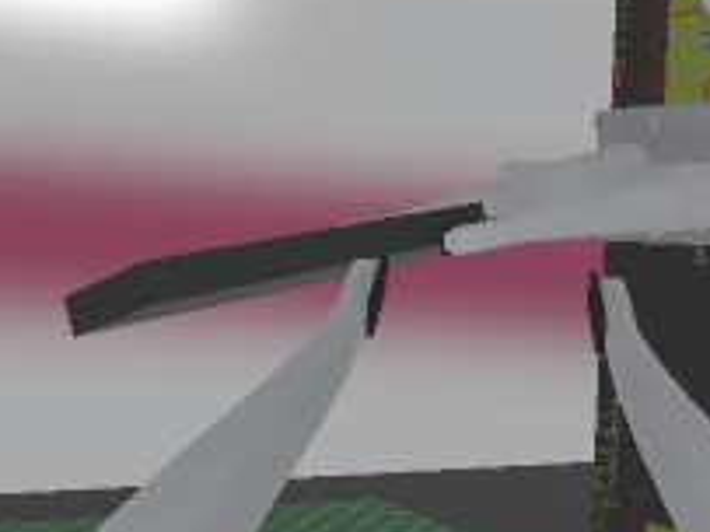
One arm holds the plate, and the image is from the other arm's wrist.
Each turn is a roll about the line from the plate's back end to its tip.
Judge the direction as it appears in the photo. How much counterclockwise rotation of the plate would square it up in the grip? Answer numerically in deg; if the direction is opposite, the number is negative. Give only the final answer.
-17
